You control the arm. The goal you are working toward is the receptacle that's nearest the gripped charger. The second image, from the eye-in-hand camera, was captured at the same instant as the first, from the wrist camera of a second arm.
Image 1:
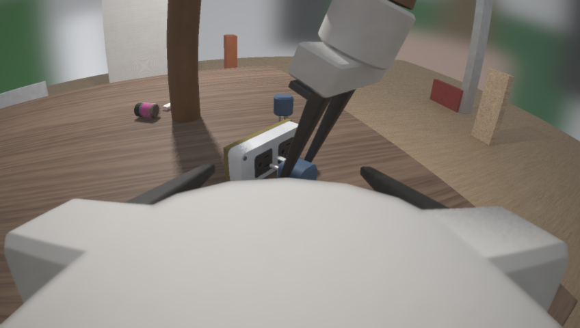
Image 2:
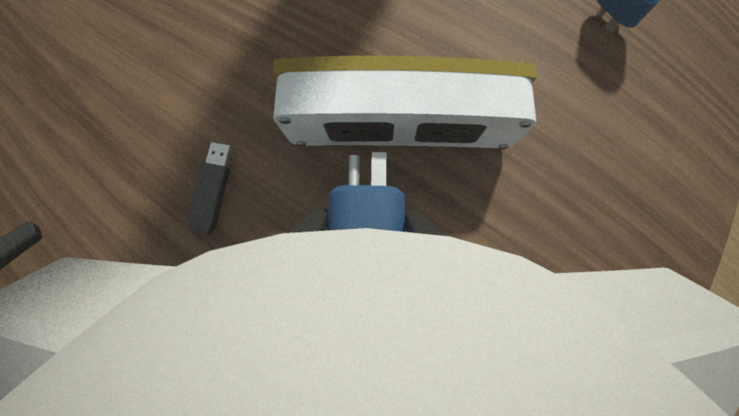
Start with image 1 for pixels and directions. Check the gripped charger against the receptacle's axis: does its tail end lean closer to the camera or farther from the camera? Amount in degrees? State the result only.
0.1 deg closer
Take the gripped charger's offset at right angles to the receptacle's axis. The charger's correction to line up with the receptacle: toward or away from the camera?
Toward
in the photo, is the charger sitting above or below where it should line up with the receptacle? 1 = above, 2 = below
1
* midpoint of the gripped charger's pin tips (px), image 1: (273, 163)
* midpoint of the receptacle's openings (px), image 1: (263, 163)
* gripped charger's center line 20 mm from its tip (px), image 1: (287, 169)
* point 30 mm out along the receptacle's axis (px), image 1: (284, 172)
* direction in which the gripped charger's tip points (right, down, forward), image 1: [-0.80, -0.33, 0.50]
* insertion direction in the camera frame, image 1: [-0.80, -0.34, 0.50]
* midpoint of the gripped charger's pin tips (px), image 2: (367, 155)
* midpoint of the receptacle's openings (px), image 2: (359, 132)
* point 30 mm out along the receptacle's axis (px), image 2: (358, 195)
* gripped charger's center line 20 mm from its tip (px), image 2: (366, 199)
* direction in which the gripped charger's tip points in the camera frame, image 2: [0.02, -0.99, 0.14]
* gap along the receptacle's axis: 11.8 mm
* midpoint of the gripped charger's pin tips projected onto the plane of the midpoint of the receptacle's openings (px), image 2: (367, 131)
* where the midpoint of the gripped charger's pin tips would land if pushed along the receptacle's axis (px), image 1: (266, 160)
